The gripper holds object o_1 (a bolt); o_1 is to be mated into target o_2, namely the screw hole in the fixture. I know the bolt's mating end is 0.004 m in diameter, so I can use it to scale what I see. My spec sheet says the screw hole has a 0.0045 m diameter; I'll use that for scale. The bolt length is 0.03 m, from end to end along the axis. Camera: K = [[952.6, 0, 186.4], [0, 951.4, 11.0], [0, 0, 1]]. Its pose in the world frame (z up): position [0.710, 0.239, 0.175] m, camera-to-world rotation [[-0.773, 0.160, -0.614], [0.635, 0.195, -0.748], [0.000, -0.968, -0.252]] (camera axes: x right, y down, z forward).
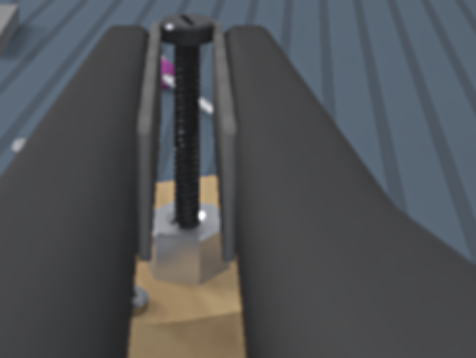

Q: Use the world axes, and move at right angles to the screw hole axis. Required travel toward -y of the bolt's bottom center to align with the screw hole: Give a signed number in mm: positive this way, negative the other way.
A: 1.8

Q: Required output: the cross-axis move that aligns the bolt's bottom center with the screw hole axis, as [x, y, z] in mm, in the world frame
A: [-1.4, -1.8, 0.0]

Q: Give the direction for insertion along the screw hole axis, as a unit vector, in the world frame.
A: [0.00, 0.00, -1.00]

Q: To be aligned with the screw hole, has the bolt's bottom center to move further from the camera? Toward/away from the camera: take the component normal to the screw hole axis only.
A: yes

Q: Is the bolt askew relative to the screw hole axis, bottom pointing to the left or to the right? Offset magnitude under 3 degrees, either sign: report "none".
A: none

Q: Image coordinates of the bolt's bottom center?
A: (186, 224)

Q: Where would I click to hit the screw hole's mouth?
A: (186, 218)

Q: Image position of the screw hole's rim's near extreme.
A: (186, 225)

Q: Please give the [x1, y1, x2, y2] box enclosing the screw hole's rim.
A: [170, 211, 201, 225]

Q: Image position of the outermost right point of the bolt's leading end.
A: (200, 224)

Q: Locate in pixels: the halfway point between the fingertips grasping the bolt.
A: (186, 70)

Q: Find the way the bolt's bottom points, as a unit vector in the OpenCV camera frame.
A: [0.00, 0.97, 0.25]

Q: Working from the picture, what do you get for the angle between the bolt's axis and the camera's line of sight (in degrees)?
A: 63

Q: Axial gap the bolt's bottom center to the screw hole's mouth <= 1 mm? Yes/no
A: yes

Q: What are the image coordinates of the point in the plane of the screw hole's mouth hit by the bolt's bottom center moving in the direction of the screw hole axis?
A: (186, 225)

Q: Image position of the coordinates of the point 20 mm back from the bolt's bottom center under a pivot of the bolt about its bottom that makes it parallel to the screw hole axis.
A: (186, 91)
